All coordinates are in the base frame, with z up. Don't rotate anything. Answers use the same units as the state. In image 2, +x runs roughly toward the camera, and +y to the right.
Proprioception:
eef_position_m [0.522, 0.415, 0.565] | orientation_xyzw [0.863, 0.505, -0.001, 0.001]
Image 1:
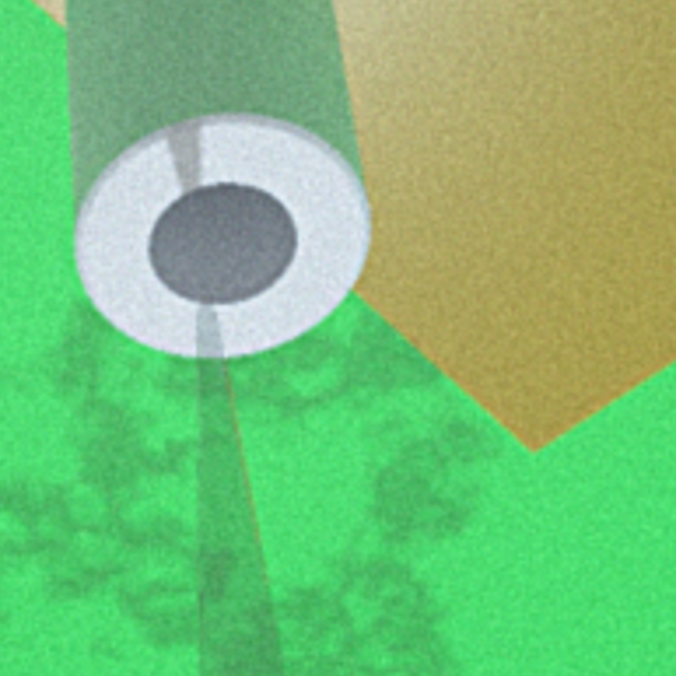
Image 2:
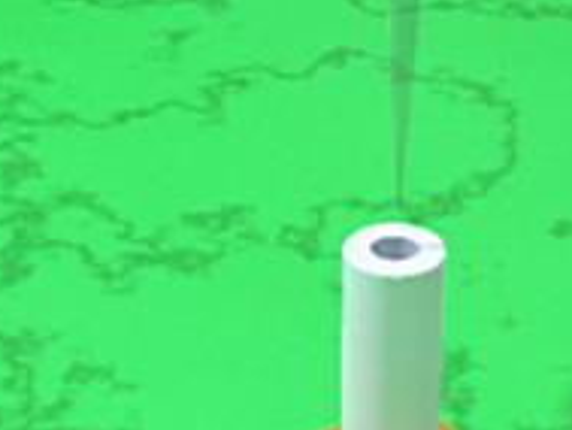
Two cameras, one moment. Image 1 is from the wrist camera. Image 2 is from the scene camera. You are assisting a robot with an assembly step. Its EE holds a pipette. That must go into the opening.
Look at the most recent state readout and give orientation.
[0.863, 0.505, -0.001, 0.001]
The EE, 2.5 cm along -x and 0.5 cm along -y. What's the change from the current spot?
[-0.025, -0.005, 0.000]
